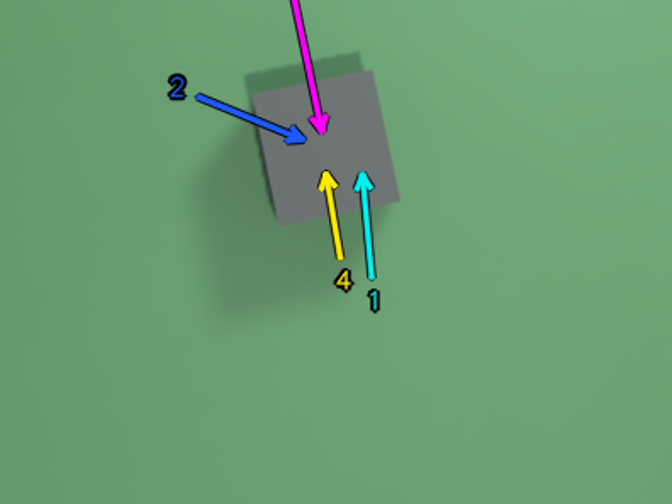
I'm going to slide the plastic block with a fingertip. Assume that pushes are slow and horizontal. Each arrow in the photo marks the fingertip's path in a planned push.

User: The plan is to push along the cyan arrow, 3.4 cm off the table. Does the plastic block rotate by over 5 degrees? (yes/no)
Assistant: yes
